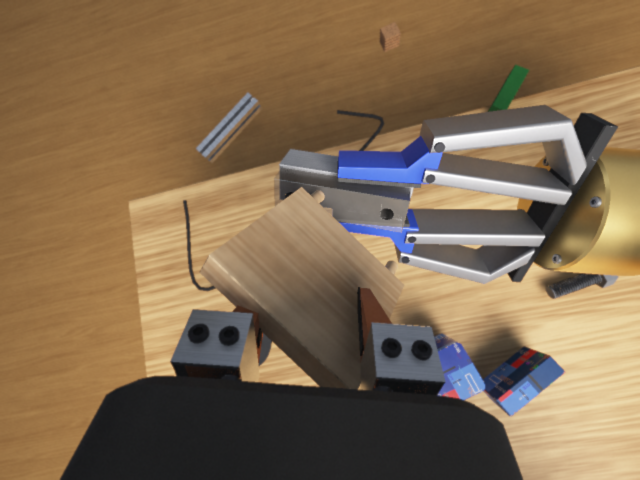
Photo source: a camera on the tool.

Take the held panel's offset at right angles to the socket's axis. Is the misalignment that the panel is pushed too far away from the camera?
Yes
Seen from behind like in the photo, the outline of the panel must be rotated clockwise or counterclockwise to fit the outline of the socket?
counterclockwise
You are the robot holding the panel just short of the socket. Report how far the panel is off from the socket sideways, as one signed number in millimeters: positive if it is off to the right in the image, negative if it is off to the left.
+11.6 mm
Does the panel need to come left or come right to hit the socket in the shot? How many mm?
Left, 11.6 mm
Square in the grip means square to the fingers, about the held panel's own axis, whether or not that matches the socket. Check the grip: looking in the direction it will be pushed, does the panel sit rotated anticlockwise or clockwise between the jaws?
It sits rotated clockwise between the jaws.
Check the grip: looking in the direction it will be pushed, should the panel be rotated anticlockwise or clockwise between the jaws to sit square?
It should be rotated anticlockwise between the jaws.
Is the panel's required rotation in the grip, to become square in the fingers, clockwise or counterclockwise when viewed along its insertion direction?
Counterclockwise
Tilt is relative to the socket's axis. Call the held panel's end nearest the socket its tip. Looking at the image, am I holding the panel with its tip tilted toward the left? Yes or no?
No
